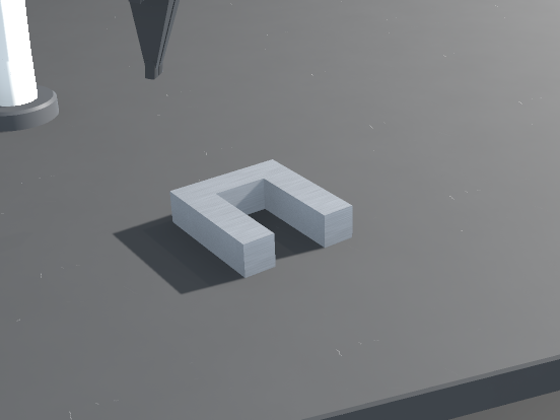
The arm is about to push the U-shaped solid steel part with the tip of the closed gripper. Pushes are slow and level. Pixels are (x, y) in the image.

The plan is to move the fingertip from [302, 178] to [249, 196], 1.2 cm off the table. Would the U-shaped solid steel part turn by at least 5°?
Yes
